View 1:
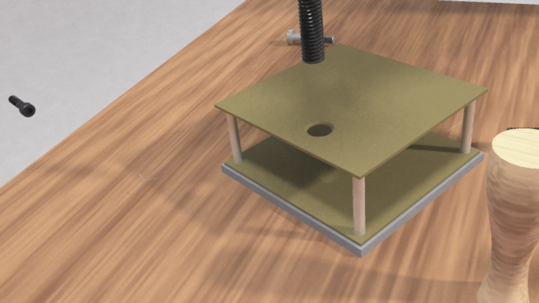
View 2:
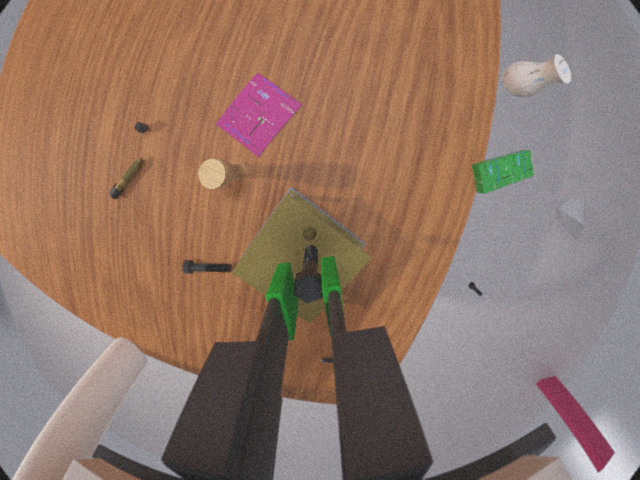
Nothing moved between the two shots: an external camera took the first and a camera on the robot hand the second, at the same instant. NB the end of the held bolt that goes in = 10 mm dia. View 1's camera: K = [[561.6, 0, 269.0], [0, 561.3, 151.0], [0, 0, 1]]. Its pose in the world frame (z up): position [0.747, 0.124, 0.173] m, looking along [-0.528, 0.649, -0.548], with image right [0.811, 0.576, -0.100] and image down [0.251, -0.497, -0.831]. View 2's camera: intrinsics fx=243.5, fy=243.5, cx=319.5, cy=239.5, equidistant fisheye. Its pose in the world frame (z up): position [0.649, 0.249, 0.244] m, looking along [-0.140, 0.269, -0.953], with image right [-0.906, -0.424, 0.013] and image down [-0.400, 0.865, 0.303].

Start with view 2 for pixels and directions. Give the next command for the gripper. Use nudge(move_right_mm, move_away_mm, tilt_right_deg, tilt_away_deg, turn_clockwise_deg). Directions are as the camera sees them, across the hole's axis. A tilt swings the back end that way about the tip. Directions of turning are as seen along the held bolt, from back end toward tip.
nudge(-1.6, -3.7, 0, 0, 0)
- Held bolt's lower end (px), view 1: (313, 59)
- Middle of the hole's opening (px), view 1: (319, 128)
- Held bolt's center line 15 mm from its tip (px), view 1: (311, 25)
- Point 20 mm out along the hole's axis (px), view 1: (316, 88)
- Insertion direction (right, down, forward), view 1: [0.10, 0.83, 0.55]
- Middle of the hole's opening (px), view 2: (310, 234)
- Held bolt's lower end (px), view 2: (311, 250)
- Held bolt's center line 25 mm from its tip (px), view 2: (310, 264)
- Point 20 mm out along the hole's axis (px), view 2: (309, 241)
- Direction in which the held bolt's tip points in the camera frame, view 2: [-0.01, -0.30, 0.95]
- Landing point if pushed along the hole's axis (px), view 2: (311, 238)
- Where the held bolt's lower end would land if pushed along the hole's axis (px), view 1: (317, 124)

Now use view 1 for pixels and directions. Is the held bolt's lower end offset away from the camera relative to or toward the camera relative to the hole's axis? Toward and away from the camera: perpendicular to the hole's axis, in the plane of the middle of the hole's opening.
Away
